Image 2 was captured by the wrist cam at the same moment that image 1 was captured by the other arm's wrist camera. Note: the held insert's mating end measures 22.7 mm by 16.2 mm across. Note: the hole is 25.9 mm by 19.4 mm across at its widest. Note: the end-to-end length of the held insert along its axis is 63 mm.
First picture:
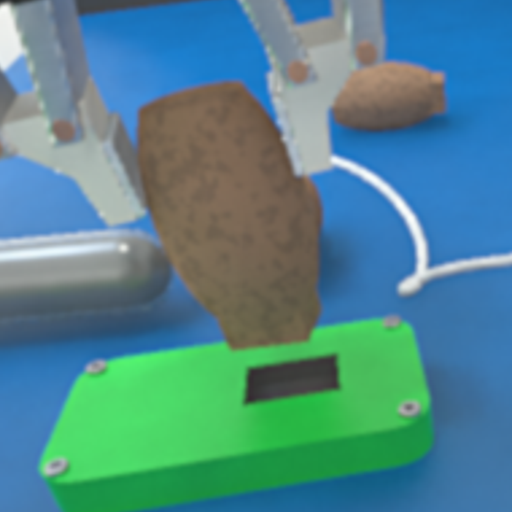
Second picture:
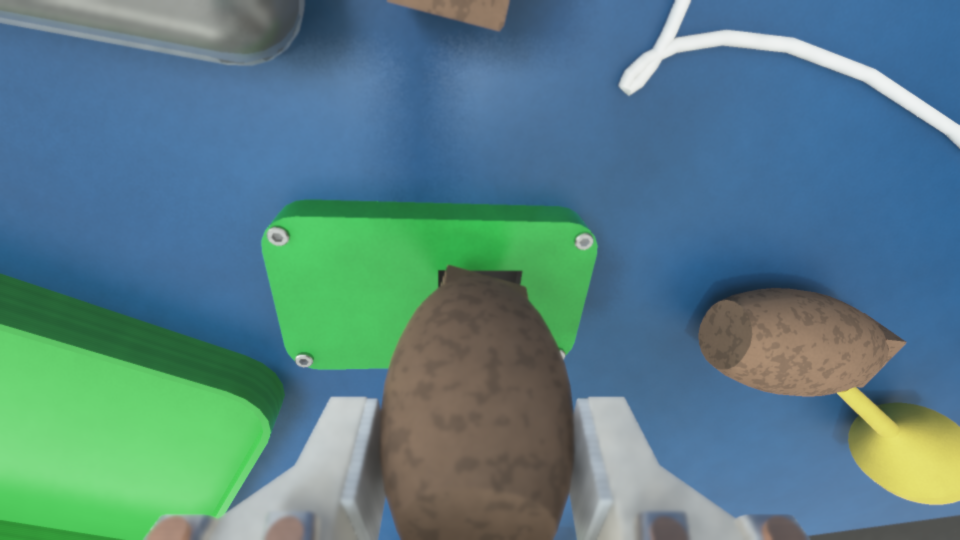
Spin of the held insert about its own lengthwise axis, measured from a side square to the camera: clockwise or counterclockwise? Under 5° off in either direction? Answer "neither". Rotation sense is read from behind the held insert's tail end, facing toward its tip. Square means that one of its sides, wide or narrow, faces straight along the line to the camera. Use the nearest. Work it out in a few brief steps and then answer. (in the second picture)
Across its tip, its midline runs from (441, 287) to (513, 307)
Square to the camera, that would run from (440, 297) to (516, 297)
So it's rolled about 18° clockwise
So: clockwise

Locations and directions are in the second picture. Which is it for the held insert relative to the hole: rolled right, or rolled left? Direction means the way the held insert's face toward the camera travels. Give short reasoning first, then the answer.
Across its tip, its midline runs from (441, 287) to (513, 307)
Matched to the hole, that would run from (440, 295) to (516, 299)
So it's rolled about 14° right
So: right

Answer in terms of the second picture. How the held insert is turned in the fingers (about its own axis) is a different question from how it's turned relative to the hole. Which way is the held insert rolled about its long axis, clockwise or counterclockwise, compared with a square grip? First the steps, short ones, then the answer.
Across its tip, its midline runs from (441, 287) to (513, 307)
Square in the fingers, that would run from (440, 297) to (516, 297)
So it's rolled about 18° clockwise
So: clockwise

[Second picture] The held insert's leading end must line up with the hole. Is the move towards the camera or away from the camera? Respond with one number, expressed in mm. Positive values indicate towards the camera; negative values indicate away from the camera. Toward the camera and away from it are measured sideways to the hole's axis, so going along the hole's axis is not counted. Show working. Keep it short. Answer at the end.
The second picture: tip at (478, 297), hole at (478, 296)
The first picture: tip at (278, 331), hole at (292, 378)
Let g be the gap along the axis, d the offset away from the second picture's camera, and s the offset to the right in the second picture
s ≈ -0.2 mm
In the second picture it looks 0.2 mm out along the axis: 0.59 g + 0.81 d = 0.2
In the first picture it looks 13.2 mm out along the axis: 0.85 g - 0.52 d + 0.04 s = 13.2
Solving: g = 10.9 mm, d = -7.7 mm
So: -7.7

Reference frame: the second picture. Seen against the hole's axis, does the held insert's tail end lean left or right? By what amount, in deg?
left, 6°

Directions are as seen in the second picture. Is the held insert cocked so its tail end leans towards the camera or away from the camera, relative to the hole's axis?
towards
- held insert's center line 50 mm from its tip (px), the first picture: (211, 151)
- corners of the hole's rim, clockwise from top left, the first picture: (246, 367), (337, 352), (340, 389), (242, 405)
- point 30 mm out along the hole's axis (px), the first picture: (267, 279)
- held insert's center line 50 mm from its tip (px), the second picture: (477, 456)
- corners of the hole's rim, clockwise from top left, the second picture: (438, 270), (522, 270), (515, 320), (437, 320)
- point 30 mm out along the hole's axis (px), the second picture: (490, 365)
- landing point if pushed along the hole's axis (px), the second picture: (474, 276)
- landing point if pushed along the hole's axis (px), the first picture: (286, 365)
